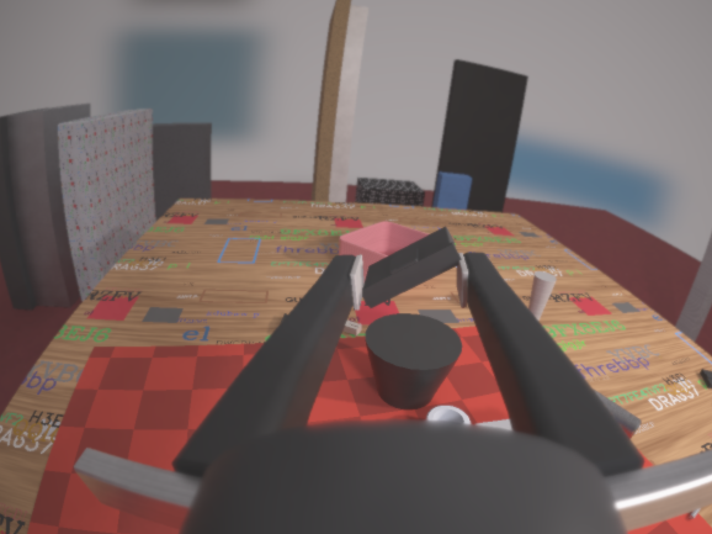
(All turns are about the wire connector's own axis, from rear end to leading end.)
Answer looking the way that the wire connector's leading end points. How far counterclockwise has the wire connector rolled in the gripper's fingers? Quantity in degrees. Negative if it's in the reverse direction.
28

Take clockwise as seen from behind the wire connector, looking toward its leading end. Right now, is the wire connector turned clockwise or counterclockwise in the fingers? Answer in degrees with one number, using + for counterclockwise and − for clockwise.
28
